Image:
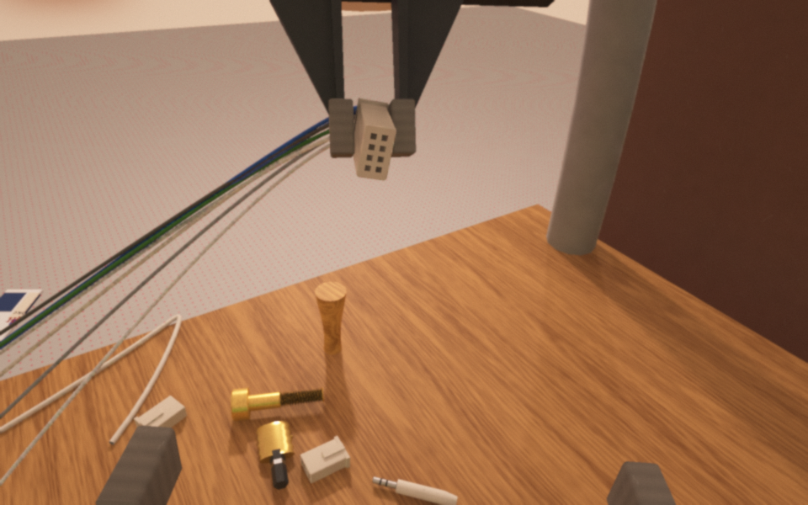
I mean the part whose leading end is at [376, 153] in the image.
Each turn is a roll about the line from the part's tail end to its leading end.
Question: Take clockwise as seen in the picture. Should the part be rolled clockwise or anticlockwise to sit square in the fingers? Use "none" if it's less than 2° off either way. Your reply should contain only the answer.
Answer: Anticlockwise

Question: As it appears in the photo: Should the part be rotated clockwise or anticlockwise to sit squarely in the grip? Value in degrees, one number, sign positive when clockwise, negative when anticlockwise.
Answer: -10

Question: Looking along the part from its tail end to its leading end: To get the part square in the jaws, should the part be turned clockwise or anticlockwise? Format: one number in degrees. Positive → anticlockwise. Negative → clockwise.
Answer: -10
